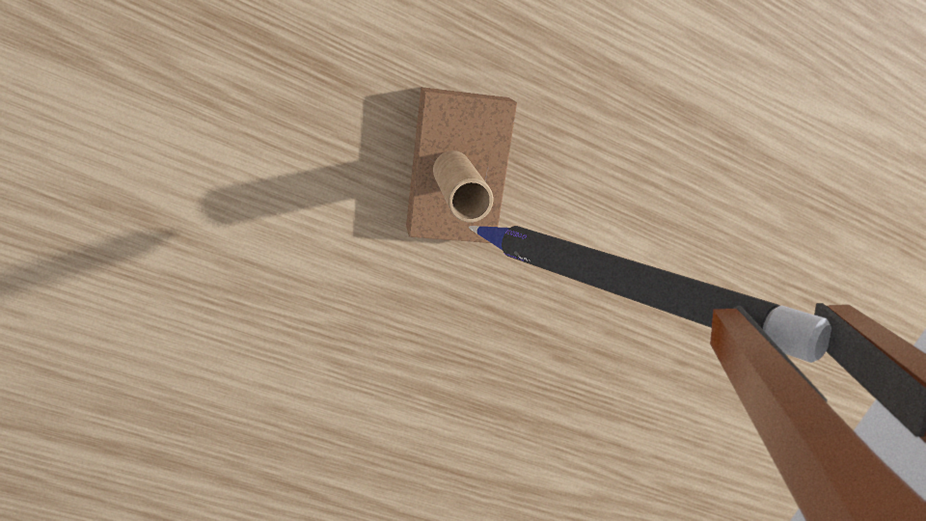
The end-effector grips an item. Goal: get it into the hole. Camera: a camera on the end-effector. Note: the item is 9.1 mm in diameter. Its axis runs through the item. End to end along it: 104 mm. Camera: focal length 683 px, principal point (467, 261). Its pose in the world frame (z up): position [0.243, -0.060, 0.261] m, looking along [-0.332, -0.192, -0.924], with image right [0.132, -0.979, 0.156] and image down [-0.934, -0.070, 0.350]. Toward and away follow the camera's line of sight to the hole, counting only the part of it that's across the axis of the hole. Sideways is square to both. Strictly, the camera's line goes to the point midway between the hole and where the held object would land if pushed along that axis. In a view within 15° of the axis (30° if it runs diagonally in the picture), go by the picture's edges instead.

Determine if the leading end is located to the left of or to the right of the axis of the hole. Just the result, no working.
left
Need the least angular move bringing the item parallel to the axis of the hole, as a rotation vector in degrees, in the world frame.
[-31, -5, 0]
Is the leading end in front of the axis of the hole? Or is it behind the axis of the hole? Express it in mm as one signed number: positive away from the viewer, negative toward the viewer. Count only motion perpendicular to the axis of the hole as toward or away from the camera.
4
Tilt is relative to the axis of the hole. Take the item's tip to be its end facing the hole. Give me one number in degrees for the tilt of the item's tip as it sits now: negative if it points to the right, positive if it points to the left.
+28°
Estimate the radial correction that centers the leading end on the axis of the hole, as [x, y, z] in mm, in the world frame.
[5.9, -1.0, 0.0]
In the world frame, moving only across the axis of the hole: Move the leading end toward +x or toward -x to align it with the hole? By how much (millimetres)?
+x, 6 mm
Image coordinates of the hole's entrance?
(471, 201)
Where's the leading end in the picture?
(470, 227)
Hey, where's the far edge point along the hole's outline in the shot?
(479, 216)
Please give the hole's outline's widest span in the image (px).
38 px
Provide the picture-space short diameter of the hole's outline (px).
36 px
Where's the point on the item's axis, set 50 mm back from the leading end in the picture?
(601, 270)
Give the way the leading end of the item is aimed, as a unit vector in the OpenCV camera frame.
[-0.65, -0.25, 0.71]
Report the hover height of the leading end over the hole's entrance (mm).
9 mm
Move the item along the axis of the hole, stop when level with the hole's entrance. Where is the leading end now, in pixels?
(465, 218)
